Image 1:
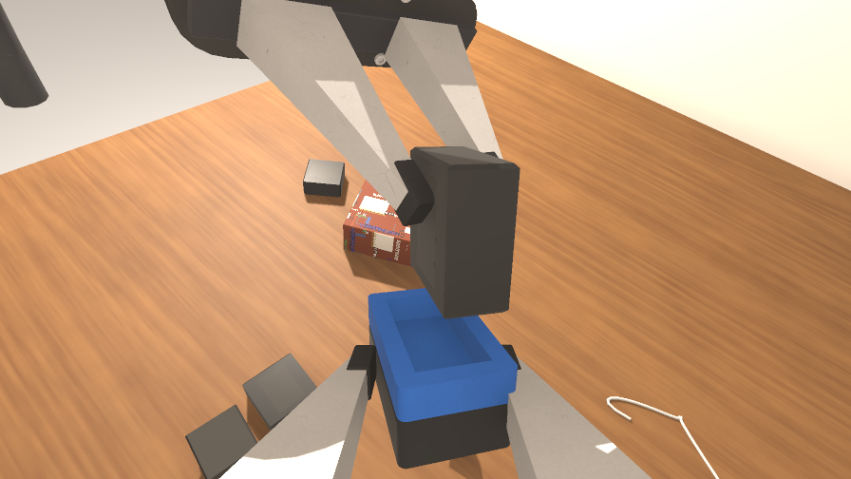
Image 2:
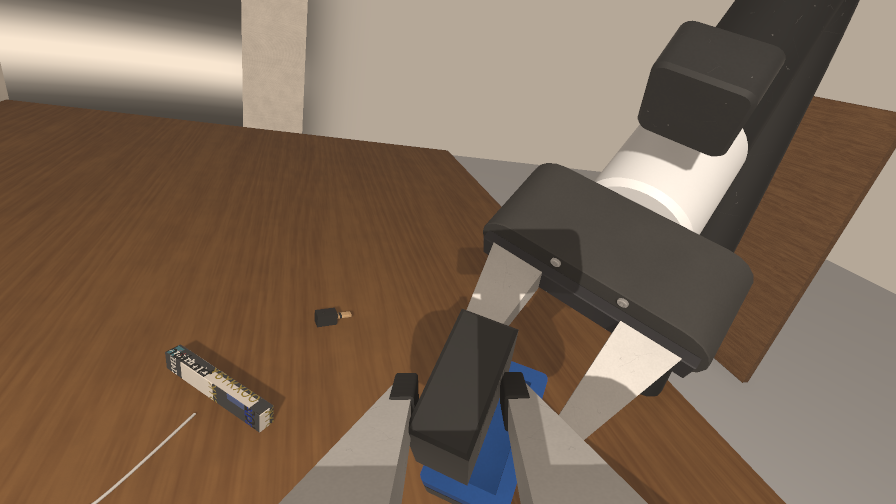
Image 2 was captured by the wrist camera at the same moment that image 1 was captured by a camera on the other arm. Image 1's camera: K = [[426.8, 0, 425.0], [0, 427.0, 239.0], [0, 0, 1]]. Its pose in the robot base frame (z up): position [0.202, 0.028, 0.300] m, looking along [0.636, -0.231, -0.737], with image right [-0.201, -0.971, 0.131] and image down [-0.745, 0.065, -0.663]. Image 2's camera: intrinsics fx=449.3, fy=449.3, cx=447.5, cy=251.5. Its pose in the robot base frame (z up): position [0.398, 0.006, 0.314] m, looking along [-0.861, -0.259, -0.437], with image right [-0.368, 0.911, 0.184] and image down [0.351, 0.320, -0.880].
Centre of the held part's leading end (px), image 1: x=453, y=287
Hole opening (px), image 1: x=432, y=325
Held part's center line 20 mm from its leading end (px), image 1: x=455, y=227
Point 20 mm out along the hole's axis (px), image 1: x=433, y=267
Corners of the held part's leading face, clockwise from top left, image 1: x=414, y=267, x=458, y=263, x=502, y=312, x=446, y=319
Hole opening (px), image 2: x=487, y=423
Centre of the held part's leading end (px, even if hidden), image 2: x=464, y=417
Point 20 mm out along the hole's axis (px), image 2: x=490, y=408
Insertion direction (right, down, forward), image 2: [0.03, 0.58, 0.81]
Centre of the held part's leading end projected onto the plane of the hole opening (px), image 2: x=464, y=425
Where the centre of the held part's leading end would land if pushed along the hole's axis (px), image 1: x=452, y=317
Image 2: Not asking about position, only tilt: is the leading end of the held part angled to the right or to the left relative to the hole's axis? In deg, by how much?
0 degrees
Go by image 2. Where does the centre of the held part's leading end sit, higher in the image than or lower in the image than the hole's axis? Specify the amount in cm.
0.04 cm lower
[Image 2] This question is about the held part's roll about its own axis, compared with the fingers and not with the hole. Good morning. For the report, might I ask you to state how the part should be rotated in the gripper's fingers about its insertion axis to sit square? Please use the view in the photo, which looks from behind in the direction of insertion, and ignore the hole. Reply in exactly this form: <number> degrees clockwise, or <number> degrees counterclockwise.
24 degrees counterclockwise
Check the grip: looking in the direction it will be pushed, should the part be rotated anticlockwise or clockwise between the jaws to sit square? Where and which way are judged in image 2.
It should be rotated anticlockwise between the jaws.
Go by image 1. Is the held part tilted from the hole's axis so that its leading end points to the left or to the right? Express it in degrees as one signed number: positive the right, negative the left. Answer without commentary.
0
